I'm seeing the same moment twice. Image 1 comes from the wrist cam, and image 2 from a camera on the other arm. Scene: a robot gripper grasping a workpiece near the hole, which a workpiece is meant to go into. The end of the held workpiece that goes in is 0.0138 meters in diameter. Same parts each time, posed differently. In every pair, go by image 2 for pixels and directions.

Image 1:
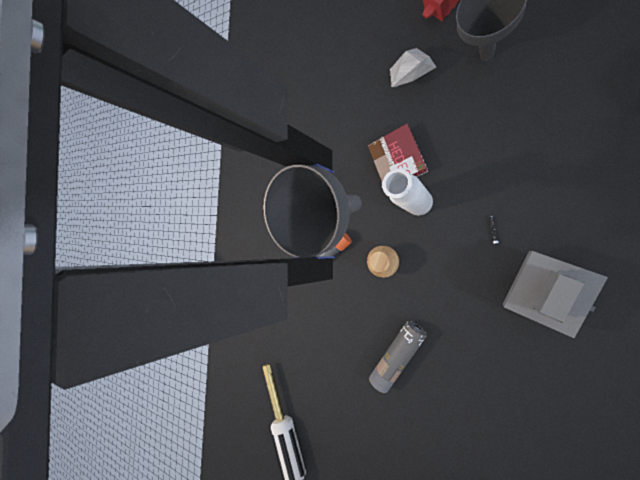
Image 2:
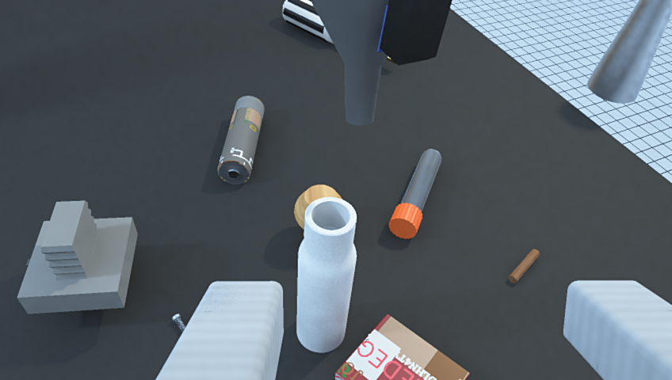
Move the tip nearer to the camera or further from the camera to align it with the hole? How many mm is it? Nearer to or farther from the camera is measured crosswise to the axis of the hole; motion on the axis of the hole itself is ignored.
Nearer, 25.5 mm
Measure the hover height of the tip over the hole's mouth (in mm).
29.4 mm

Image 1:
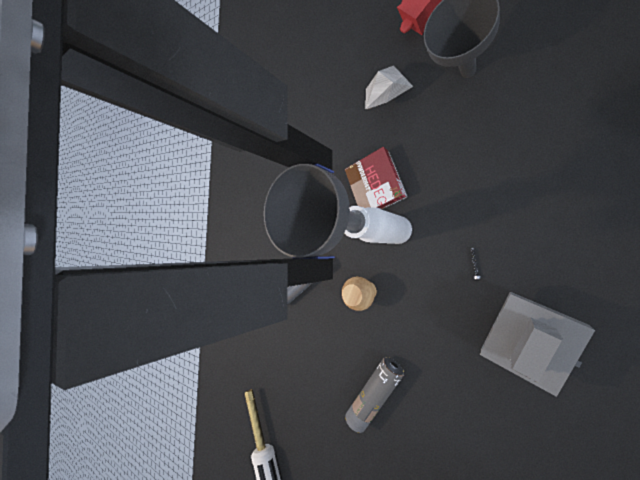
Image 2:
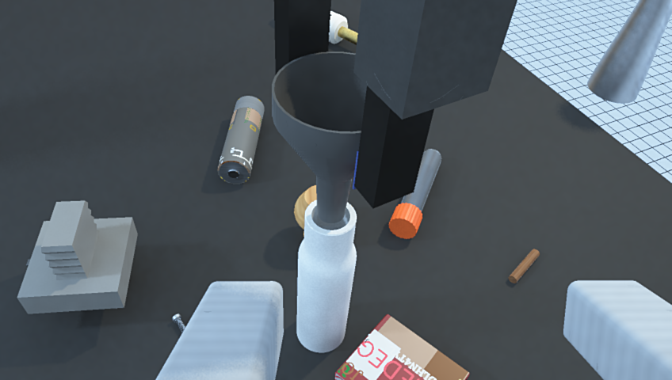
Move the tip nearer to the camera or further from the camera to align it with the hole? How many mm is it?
Further, 0.1 mm
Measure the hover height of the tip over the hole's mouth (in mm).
1.6 mm

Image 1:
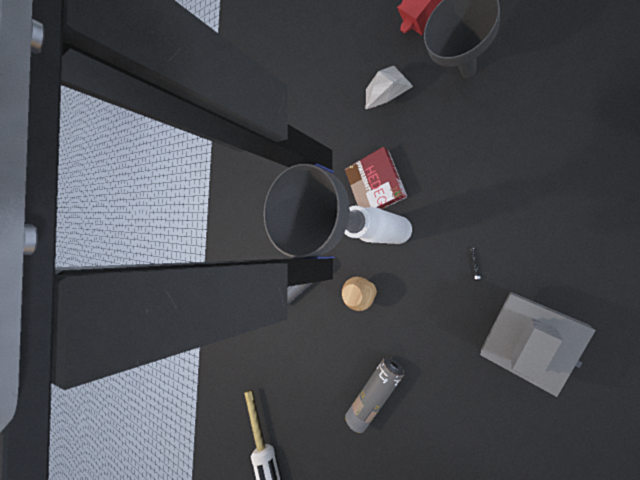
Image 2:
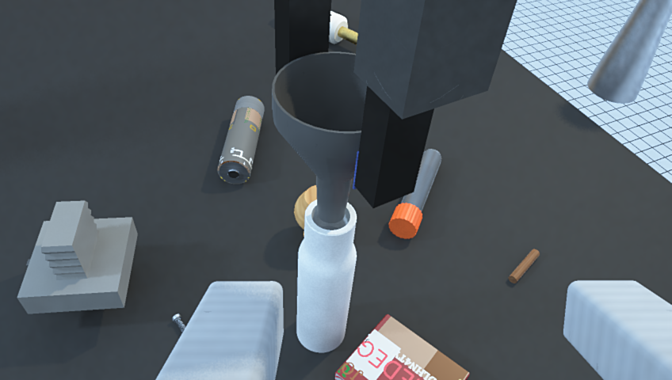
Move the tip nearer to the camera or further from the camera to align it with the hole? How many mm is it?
0.0 mm
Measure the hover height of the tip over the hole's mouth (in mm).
1.4 mm

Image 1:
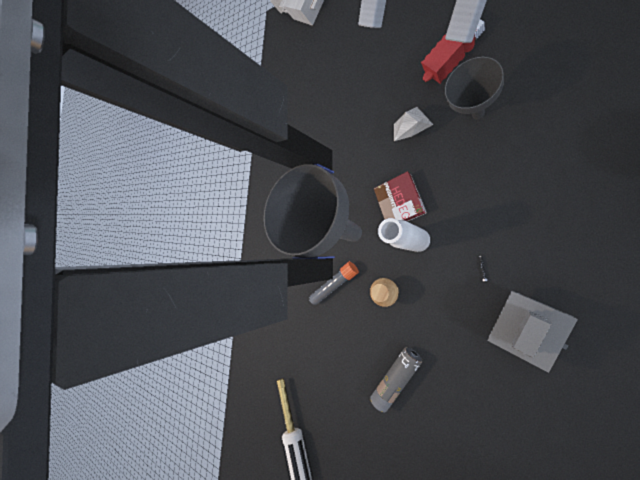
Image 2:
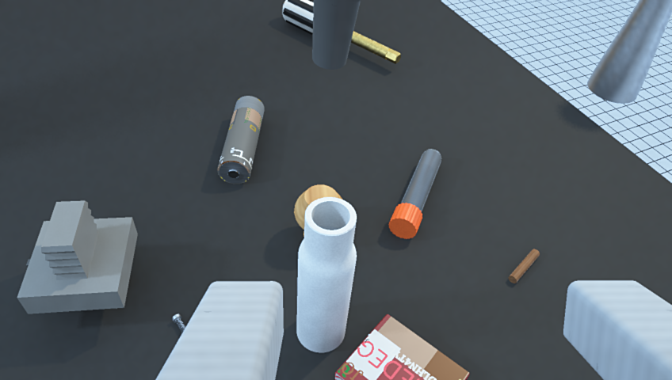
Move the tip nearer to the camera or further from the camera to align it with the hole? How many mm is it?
Nearer, 8.1 mm
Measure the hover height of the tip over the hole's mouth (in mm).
66.0 mm

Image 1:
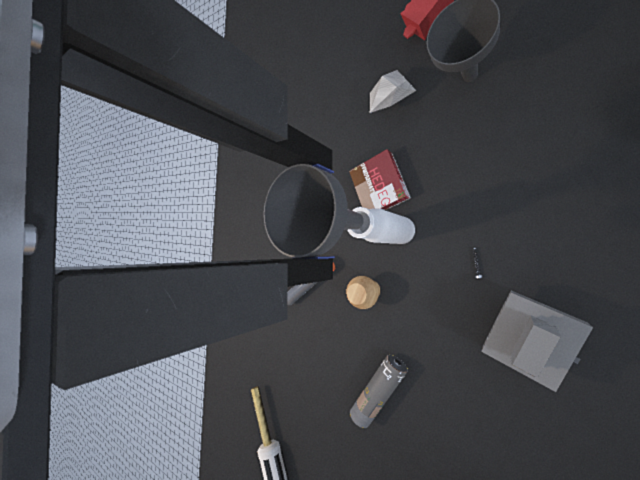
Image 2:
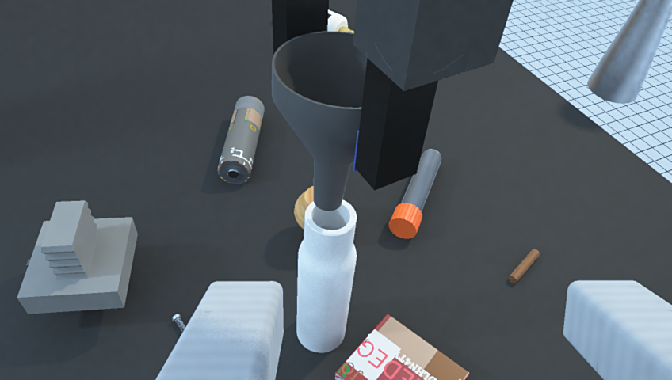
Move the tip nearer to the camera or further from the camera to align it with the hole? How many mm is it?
Further, 1.2 mm
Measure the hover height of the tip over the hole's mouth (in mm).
9.6 mm

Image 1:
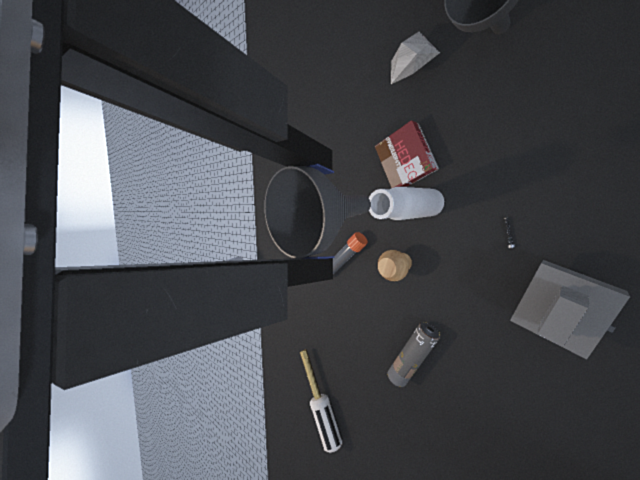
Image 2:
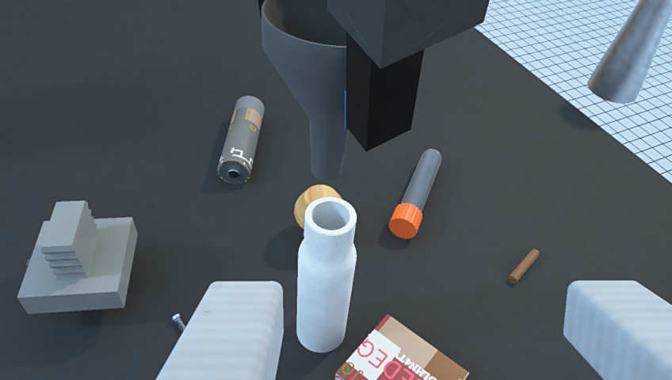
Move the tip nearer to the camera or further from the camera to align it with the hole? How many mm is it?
Further, 1.8 mm
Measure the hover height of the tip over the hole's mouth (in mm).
26.1 mm
